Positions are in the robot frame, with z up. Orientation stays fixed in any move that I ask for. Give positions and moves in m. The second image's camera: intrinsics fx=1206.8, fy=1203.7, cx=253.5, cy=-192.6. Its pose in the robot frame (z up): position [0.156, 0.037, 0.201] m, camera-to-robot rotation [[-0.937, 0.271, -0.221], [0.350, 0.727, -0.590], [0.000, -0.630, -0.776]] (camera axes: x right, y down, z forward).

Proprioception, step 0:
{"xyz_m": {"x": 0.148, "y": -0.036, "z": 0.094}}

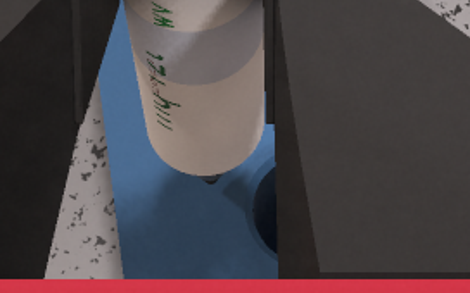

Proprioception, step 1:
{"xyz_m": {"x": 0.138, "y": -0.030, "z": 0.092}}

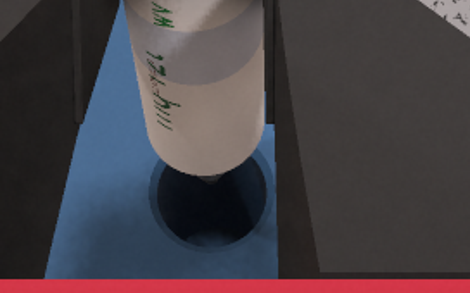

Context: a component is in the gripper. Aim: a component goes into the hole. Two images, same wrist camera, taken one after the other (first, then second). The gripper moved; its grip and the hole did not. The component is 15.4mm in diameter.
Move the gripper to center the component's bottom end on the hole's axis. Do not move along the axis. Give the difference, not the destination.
{"x": 0.000, "y": 0.000, "z": 0.000}
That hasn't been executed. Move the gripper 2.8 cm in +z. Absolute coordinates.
{"x": 0.138, "y": -0.030, "z": 0.120}
